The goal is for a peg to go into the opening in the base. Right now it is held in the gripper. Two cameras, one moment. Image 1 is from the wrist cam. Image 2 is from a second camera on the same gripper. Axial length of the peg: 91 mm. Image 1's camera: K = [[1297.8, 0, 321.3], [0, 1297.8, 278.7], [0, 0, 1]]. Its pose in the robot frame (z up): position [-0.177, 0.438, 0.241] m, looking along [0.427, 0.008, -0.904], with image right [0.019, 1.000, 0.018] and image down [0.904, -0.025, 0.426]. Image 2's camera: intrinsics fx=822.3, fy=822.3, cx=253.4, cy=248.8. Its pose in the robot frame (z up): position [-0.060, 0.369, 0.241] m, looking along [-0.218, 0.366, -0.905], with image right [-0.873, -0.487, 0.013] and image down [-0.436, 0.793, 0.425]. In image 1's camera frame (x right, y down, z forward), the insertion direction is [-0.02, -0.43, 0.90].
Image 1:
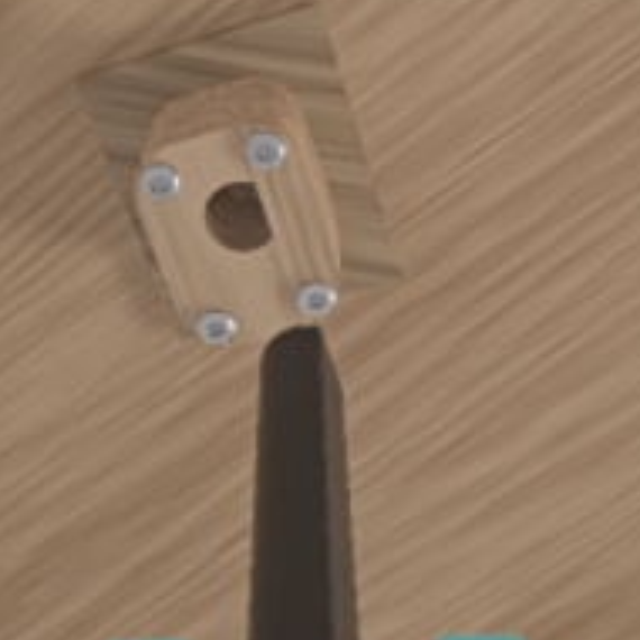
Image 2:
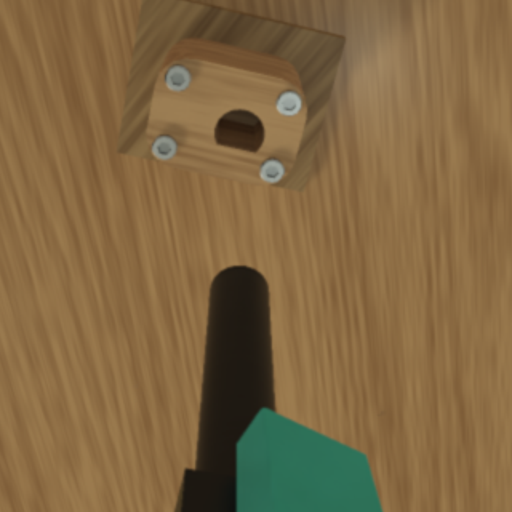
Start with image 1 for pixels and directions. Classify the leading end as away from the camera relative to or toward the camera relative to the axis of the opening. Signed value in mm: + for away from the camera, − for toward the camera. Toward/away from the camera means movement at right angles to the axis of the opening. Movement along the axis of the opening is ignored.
-7
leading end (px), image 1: (306, 365)
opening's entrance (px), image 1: (241, 217)
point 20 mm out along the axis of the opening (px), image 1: (237, 265)
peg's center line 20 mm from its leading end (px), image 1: (307, 452)
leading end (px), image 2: (239, 291)
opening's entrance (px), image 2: (239, 133)
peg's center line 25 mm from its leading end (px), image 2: (238, 360)
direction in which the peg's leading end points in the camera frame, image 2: [-0.01, -0.43, 0.90]
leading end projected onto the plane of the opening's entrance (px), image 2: (240, 178)
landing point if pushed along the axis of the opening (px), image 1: (303, 182)
